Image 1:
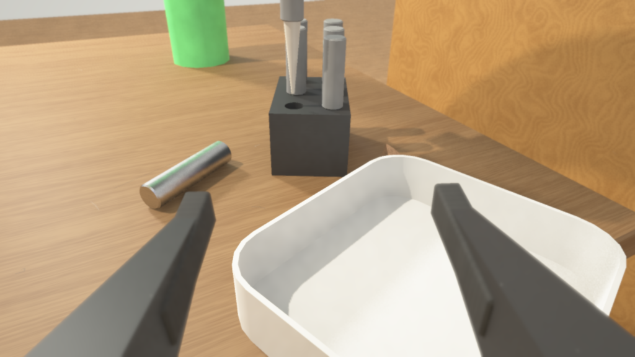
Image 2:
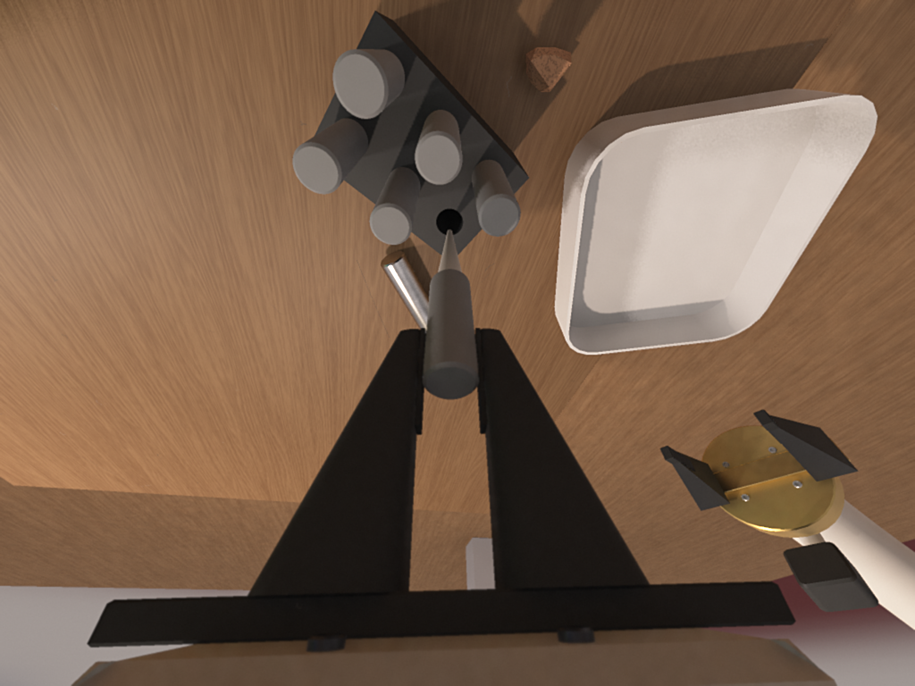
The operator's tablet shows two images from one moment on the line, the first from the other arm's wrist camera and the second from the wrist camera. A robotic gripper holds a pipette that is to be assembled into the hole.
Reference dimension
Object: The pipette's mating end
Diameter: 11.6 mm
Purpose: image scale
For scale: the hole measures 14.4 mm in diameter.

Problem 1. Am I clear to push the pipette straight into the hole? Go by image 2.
Yes. It's lined up and straight, so guide it straight in.

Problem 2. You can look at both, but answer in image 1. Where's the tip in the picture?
(293, 93)

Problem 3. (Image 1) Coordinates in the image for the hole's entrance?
(294, 105)

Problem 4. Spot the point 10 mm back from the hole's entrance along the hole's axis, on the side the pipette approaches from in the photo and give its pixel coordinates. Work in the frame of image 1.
(293, 93)

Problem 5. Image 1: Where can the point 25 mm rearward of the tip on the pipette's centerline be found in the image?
(292, 59)

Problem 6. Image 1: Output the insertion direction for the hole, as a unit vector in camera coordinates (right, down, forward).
[-0.02, 0.85, 0.53]

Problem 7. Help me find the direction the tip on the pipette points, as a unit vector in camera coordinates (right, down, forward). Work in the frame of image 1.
[-0.02, 0.85, 0.53]

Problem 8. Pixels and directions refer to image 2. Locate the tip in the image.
(449, 231)

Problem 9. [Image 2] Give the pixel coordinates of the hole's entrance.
(449, 222)

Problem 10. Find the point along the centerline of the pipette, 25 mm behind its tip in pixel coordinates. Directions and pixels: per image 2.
(449, 254)

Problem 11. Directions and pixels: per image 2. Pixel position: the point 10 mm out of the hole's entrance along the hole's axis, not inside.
(449, 230)

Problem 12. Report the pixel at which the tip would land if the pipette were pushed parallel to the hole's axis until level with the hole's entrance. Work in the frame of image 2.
(449, 224)

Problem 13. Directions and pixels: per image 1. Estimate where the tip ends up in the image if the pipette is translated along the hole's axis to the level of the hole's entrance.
(293, 106)
